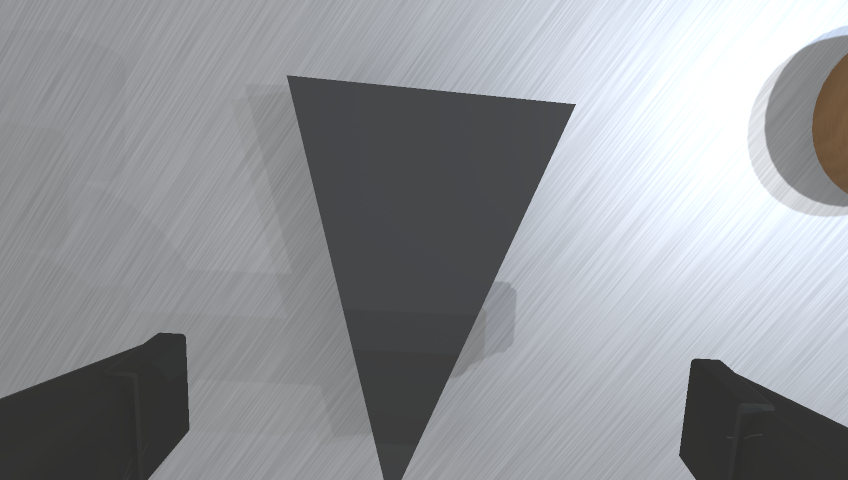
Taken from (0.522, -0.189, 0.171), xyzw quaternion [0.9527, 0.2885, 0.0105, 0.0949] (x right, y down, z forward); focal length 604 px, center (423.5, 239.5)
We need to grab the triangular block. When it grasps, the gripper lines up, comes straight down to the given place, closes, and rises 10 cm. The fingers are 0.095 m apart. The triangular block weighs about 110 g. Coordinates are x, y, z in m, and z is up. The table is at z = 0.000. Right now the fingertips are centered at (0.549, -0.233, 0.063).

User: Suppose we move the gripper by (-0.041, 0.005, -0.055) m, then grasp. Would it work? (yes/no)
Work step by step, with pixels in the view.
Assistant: Open fingertips: (152, 209) and (496, 223)
Their height above the table: 0.008 m
Way in: a finger hits the triangular block at (512, 202).
Answer: no

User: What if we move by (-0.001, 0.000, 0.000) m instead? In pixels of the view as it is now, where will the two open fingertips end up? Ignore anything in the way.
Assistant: (184, 380) and (679, 405)
